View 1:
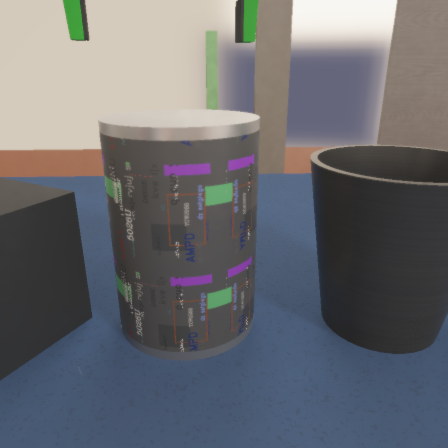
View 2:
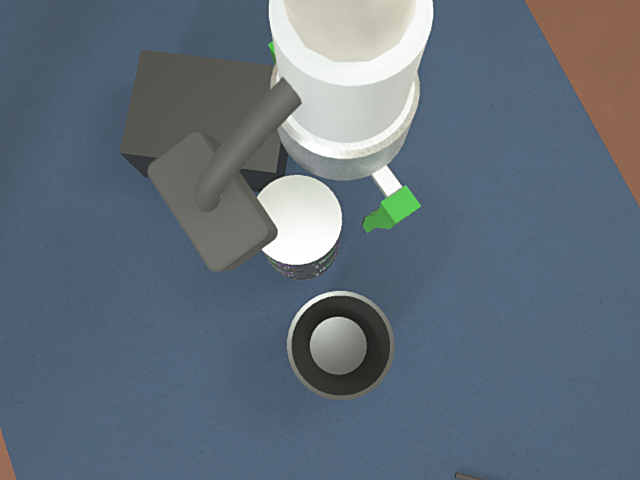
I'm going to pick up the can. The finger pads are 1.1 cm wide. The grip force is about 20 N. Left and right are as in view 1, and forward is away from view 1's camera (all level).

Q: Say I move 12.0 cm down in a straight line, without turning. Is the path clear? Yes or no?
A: Yes
